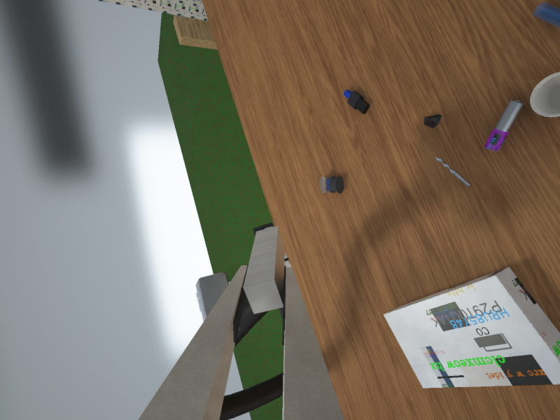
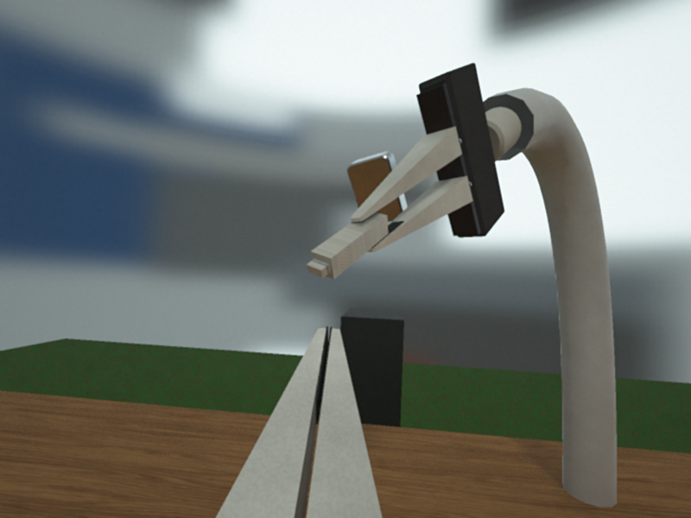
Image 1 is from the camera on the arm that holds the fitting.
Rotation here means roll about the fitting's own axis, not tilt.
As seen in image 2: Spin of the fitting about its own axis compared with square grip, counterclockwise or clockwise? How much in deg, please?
18 degrees clockwise
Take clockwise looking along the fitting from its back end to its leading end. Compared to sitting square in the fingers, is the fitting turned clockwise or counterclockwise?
Counterclockwise
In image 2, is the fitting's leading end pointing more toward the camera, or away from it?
Toward
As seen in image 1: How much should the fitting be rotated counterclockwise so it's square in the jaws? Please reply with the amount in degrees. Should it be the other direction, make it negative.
-18
